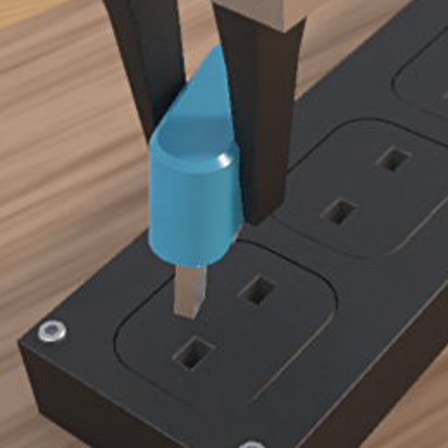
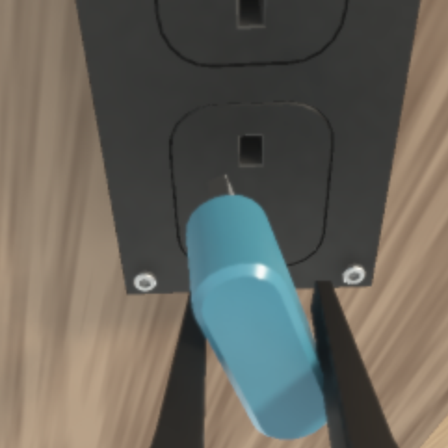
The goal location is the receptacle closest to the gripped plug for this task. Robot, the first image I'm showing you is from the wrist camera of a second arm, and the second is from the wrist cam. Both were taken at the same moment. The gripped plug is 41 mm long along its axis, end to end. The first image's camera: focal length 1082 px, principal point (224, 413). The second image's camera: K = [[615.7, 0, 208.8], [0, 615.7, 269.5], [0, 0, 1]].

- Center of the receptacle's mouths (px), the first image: (226, 320)
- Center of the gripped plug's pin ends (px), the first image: (208, 270)
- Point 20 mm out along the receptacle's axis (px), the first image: (220, 251)
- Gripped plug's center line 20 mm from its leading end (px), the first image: (214, 192)
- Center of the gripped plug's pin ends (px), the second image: (240, 231)
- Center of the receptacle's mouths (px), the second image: (251, 193)
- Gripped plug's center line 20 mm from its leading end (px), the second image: (252, 287)
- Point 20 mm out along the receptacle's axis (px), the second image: (256, 247)
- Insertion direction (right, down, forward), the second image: [0.00, -0.65, 0.76]
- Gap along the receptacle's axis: 13.4 mm
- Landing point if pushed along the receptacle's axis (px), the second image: (237, 196)
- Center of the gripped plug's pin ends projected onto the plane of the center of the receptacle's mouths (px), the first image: (213, 315)
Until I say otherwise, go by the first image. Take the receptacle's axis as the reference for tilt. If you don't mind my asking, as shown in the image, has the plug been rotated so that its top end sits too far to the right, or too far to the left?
Its top end sits 7° too far to the right.
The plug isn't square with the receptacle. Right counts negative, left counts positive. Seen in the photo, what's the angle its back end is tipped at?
-7°
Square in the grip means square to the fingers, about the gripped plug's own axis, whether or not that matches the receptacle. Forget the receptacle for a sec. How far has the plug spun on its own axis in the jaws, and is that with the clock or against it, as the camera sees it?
22 degrees against the clock
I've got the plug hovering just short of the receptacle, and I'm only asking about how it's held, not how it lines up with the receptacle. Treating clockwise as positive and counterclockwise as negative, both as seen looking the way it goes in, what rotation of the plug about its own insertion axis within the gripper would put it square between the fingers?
22°
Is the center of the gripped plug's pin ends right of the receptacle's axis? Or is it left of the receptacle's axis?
Left
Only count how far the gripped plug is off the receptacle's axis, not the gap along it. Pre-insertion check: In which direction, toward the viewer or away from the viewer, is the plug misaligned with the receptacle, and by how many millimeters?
Away from the viewer, 1.6 mm
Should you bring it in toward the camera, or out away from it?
In toward the camera
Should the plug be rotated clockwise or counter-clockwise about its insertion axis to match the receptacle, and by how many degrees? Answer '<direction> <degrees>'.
clockwise 19
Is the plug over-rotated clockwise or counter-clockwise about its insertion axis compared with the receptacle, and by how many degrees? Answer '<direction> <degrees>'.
counter-clockwise 19
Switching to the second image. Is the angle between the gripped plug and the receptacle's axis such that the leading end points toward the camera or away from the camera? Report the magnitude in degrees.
Away, 5°
